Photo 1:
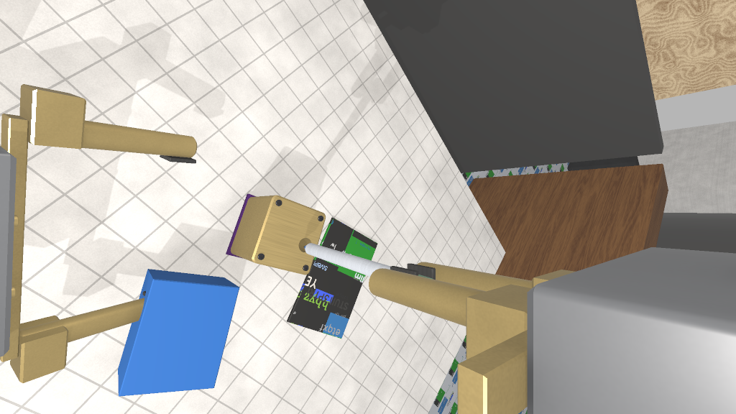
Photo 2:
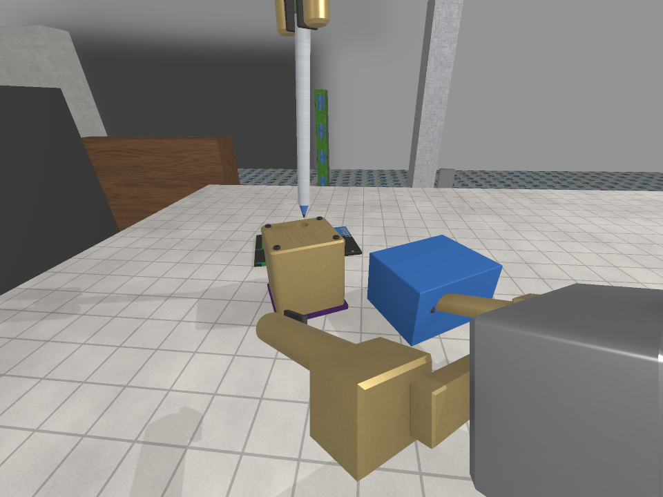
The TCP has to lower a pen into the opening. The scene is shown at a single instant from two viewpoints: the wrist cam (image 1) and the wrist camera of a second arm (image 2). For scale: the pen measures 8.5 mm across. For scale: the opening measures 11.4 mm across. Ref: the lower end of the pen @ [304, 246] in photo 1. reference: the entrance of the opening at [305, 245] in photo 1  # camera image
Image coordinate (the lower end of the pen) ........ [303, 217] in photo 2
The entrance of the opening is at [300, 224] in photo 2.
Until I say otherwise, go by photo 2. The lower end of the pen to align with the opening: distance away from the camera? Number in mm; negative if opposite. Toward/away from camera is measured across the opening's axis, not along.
+3.8
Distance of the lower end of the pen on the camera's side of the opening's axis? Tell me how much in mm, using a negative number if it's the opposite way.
+3.8
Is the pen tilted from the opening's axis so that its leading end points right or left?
Left
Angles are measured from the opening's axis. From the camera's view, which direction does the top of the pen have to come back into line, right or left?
Left
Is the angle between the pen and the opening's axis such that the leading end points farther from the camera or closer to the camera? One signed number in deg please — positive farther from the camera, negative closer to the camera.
+1
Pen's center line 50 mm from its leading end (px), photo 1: [337, 257]
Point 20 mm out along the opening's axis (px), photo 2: [299, 199]
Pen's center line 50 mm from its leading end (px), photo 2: [303, 146]
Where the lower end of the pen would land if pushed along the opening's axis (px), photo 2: [304, 226]
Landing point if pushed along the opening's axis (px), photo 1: [299, 245]
